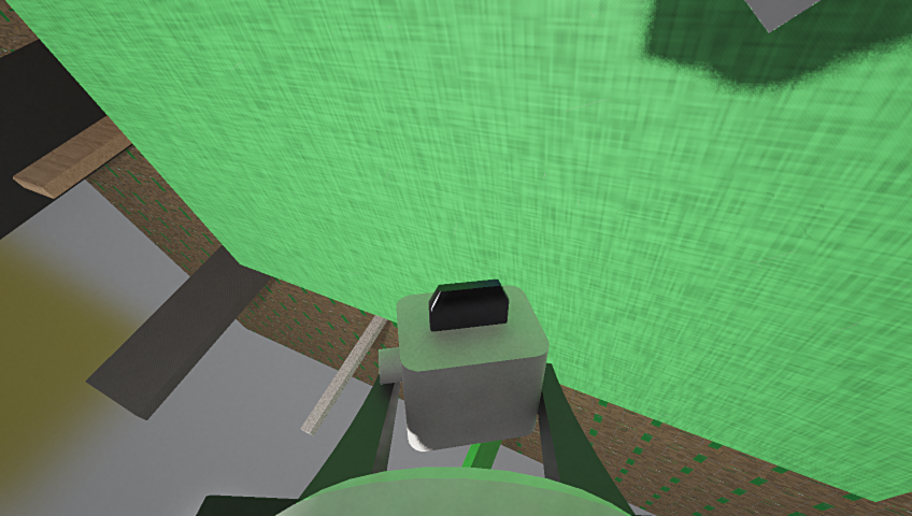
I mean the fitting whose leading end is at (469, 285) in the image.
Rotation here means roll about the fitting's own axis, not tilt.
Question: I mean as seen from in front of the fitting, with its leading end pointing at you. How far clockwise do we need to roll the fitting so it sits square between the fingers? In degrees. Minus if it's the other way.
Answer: +12
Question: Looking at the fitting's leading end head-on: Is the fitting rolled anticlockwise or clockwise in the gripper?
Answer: Anticlockwise
